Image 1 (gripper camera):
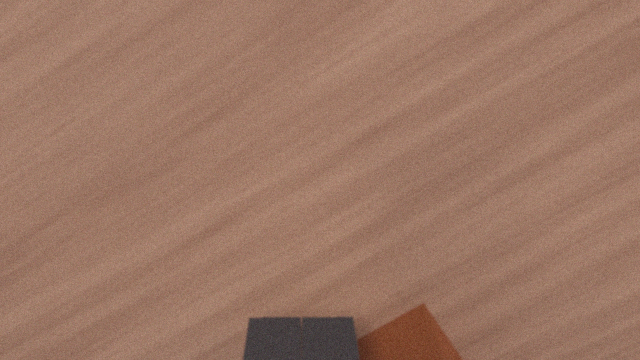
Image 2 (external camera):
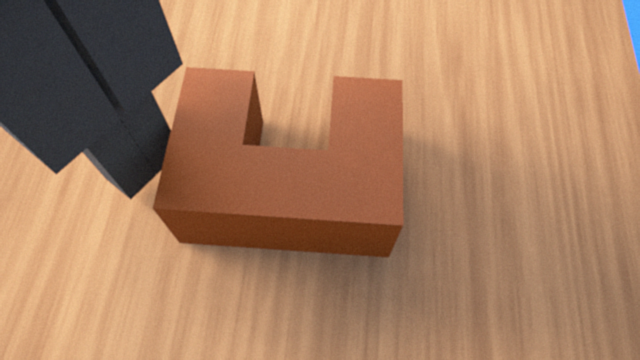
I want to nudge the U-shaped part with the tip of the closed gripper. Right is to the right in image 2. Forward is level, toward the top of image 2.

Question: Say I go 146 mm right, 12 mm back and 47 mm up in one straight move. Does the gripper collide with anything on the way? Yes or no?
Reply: Yes
